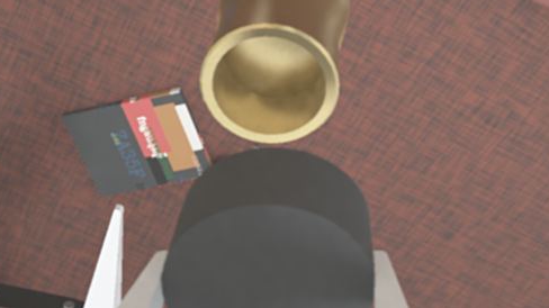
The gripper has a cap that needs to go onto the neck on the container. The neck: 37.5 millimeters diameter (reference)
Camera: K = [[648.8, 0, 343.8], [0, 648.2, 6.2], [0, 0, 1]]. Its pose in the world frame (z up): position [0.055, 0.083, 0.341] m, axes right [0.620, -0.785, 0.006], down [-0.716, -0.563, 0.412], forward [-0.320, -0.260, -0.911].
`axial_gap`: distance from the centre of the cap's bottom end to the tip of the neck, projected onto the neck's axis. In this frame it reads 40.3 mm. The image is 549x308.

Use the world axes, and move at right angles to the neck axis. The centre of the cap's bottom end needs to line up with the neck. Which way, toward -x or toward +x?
+x
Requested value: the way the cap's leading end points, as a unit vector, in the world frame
[-0.02, 0.00, -1.00]
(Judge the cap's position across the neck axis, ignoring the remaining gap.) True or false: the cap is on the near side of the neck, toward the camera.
False
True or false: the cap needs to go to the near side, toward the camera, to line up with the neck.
True
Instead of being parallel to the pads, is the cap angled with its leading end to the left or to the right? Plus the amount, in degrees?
Left, 1 degree
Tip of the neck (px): (269, 87)
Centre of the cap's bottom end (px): (276, 224)
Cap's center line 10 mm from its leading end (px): (272, 259)
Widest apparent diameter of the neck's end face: 134 px
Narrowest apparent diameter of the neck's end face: 114 px
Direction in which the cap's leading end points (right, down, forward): [-0.01, -0.40, 0.92]
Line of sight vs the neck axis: 32 degrees
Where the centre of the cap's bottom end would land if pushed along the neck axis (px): (289, 119)
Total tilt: 1 degree
